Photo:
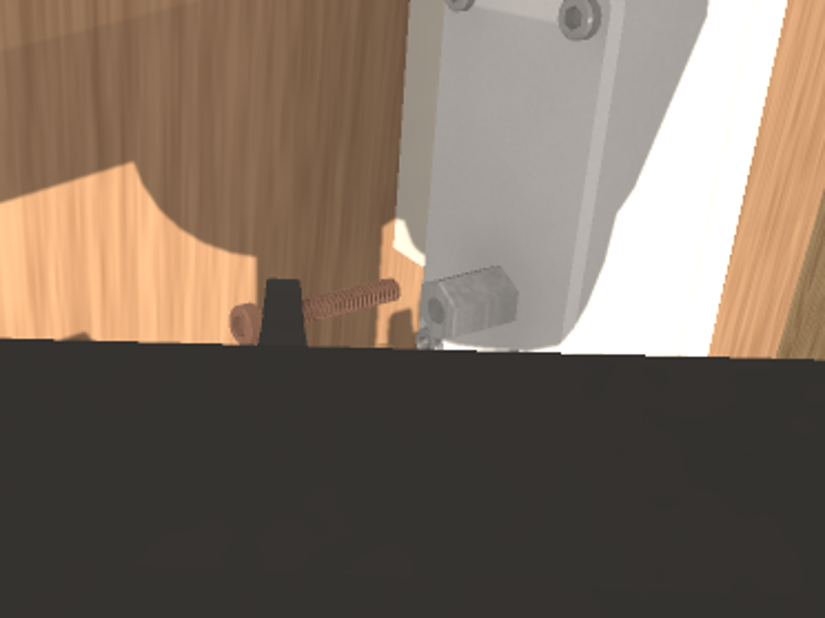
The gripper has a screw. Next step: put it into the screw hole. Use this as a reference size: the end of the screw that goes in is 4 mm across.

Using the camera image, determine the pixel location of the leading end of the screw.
(393, 289)
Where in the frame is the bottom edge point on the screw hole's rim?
(439, 323)
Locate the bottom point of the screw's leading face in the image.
(396, 300)
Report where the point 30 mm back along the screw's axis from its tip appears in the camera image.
(241, 325)
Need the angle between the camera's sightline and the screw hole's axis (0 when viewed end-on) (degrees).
56°
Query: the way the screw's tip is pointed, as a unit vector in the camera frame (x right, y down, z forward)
[0.86, -0.14, 0.49]
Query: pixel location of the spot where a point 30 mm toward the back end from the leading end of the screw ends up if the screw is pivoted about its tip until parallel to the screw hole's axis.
(229, 329)
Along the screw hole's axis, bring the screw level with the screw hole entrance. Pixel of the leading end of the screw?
(401, 287)
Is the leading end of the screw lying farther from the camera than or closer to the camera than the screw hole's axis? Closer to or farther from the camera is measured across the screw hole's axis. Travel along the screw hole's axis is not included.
Farther
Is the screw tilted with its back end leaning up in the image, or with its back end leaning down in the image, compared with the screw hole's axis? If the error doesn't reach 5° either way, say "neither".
neither
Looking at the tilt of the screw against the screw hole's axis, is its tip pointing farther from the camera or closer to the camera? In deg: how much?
Farther, 8°
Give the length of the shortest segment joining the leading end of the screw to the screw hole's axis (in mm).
9.3 mm
